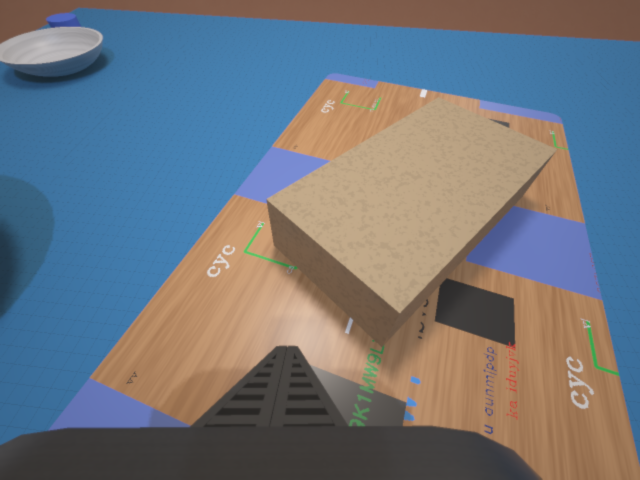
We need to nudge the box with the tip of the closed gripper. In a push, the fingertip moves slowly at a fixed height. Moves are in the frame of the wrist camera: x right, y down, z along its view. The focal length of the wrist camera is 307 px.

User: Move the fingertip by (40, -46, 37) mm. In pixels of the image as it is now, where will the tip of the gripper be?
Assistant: (372, 246)

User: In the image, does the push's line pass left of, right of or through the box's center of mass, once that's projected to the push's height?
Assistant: Through it

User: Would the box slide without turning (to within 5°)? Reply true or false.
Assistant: true

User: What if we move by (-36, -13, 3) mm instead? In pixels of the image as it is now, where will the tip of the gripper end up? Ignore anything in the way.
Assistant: (197, 332)
